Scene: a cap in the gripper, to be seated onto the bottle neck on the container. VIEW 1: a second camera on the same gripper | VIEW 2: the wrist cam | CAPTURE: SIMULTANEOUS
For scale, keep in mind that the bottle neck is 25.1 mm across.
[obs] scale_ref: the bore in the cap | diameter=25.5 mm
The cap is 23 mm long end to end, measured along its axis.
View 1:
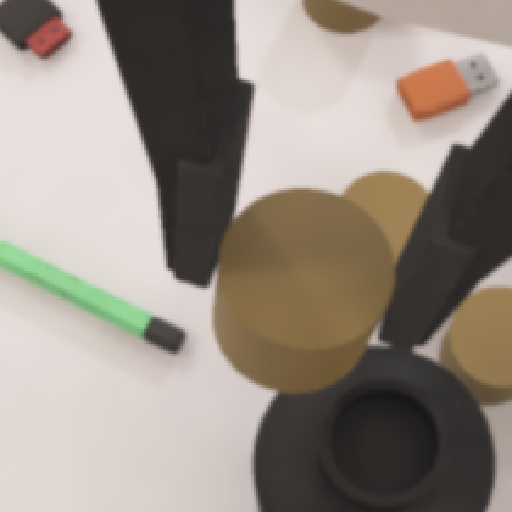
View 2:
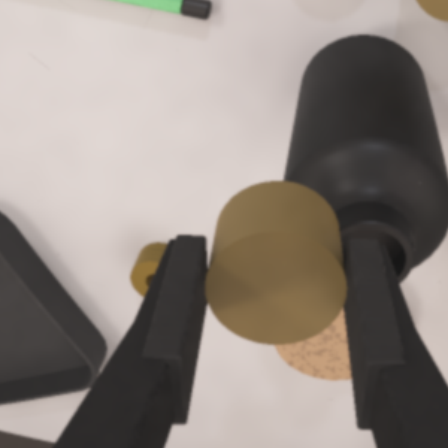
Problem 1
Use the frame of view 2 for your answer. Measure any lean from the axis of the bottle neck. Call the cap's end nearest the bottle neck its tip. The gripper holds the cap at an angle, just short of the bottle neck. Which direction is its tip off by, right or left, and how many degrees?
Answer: Left, 5.1 degrees
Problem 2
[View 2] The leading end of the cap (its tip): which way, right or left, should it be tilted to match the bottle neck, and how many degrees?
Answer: Right, 5.1°
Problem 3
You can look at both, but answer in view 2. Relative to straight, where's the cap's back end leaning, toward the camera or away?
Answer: It's leaning toward the camera.
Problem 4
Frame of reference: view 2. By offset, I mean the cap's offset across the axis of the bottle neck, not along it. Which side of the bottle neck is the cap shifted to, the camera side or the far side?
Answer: The camera side, 15.2 mm.
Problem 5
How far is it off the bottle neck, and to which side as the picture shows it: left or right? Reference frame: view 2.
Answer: 22.7 mm to the left
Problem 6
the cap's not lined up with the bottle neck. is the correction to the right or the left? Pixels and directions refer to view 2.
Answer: to the right
